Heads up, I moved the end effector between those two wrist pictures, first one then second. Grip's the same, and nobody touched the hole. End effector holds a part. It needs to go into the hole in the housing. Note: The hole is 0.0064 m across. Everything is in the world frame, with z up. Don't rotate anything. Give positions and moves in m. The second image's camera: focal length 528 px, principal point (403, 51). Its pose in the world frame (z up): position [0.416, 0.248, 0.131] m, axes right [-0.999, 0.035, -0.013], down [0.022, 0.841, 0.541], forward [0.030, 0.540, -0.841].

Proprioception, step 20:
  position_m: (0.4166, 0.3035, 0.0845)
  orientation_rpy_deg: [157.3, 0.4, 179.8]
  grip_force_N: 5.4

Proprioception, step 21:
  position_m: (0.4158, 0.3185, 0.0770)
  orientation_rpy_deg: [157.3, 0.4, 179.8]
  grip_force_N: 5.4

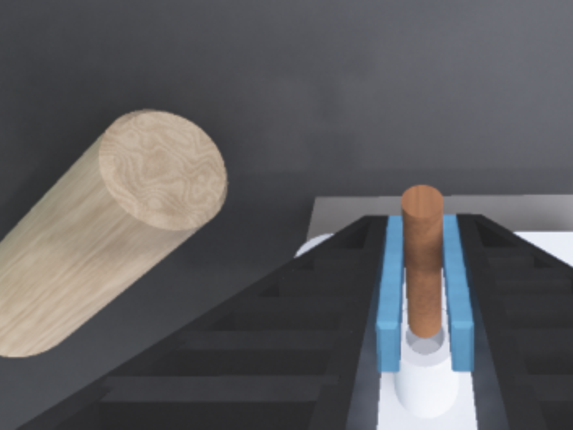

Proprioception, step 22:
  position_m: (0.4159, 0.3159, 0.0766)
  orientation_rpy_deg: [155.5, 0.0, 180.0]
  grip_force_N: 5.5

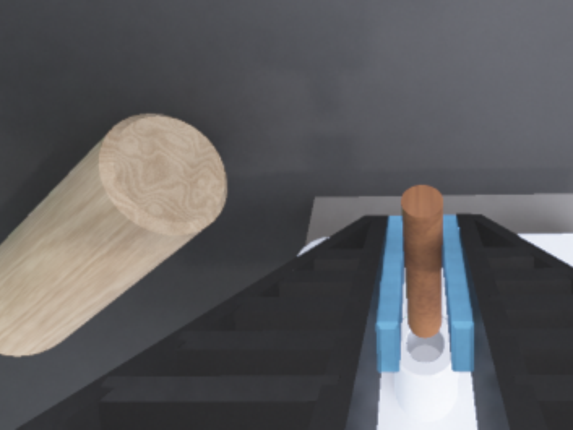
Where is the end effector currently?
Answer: (0.4159, 0.3159, 0.0766)
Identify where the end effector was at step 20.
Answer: (0.4166, 0.3035, 0.0845)
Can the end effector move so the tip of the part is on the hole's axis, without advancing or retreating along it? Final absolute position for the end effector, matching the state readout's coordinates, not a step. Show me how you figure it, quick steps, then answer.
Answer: Now at (0.4159, 0.3159, 0.0766)
Move by (0.0000, 0.0000, 0.0003)
x: 0.4159 + 0.0000 = 0.4159
y: 0.3159 + 0.0000 = 0.3159
z: 0.0766 + 0.0003 = 0.0769
Answer: (0.4159, 0.3159, 0.0769)
